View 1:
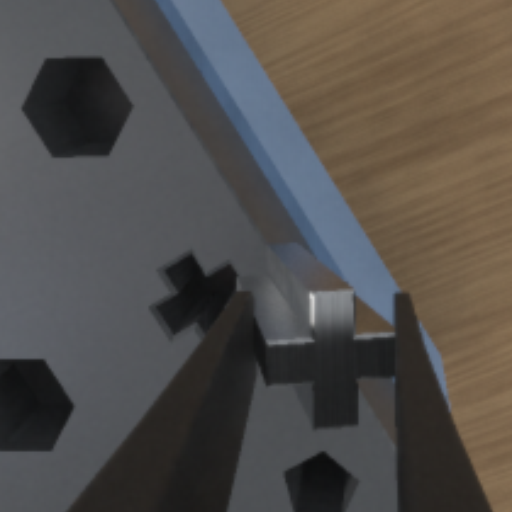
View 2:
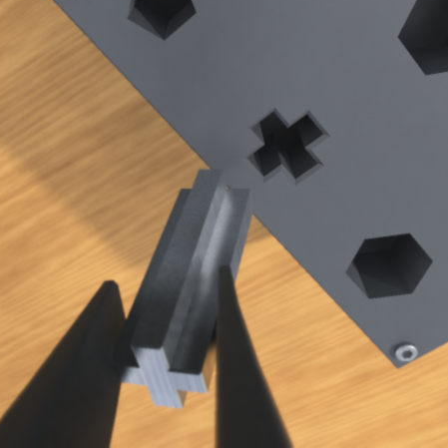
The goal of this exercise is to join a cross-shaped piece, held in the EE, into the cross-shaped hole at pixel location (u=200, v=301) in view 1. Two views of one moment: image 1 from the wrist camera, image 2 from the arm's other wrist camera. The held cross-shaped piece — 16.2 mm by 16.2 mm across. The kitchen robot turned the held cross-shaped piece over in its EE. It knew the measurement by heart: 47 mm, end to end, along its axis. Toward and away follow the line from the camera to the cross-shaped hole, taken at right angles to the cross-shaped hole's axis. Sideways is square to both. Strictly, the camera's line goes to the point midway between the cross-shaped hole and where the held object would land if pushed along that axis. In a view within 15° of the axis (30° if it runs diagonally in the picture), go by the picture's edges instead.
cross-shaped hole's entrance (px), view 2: (285, 147)
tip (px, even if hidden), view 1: (282, 288)
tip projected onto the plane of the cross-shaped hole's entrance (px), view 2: (216, 179)

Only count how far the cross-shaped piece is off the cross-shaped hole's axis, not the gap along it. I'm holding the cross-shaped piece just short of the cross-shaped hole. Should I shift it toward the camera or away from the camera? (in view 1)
I should shift it away from the camera.
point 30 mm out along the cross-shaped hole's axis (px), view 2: (306, 215)

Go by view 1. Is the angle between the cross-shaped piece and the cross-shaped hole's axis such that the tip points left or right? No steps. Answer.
left
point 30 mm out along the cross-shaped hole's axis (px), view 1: (155, 368)

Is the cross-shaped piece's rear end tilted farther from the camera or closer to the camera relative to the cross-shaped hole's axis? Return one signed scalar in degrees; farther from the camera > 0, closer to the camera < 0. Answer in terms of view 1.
-15

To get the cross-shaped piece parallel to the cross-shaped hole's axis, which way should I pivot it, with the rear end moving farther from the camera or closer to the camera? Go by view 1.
farther
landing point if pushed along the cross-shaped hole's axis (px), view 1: (288, 273)
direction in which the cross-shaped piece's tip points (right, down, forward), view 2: [0.27, -0.56, 0.78]
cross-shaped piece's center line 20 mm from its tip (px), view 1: (299, 312)
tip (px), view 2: (217, 196)

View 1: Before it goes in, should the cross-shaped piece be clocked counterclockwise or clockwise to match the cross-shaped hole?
counterclockwise

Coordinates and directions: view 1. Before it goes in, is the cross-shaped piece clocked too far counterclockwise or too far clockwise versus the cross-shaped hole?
clockwise

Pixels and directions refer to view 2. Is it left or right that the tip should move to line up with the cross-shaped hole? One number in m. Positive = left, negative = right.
-0.017

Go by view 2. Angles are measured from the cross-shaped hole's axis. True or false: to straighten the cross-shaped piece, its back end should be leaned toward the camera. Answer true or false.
true

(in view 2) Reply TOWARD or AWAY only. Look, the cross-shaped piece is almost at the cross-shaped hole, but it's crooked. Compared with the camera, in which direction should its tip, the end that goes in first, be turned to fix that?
AWAY
